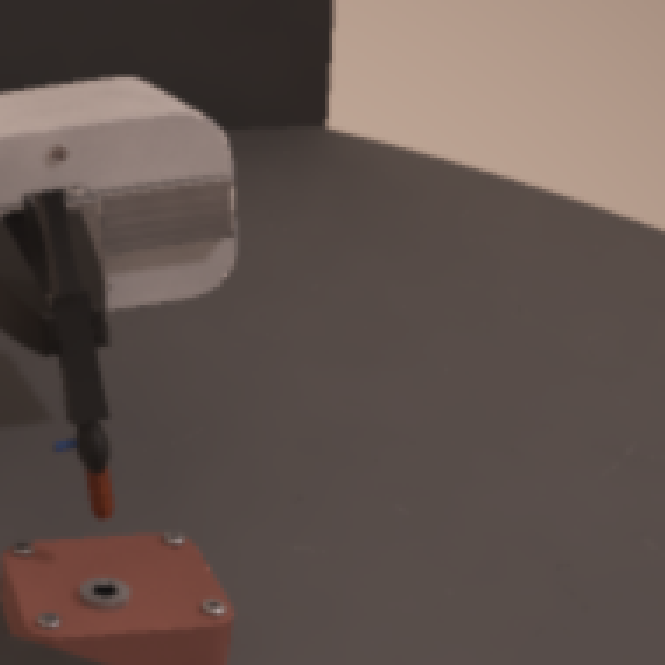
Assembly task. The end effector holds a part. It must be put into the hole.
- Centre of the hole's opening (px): (105, 590)
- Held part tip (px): (104, 517)
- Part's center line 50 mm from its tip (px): (69, 309)
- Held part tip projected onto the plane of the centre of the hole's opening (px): (102, 562)
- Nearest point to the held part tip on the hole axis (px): (107, 544)

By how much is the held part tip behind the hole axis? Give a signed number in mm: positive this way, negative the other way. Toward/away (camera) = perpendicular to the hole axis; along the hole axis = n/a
13.0

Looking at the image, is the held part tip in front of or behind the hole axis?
Behind

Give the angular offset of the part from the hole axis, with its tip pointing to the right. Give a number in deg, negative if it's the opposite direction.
11

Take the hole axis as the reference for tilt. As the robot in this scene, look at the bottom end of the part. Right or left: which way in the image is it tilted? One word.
right

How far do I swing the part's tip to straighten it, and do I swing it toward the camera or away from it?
12°, away from the camera

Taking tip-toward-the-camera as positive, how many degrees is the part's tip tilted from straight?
12 degrees

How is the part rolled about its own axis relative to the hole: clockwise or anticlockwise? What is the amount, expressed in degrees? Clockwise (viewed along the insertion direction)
Unclear from this view: somewhere between 53° clockwise and 13° anticlockwise. A closer look or another angle would help.
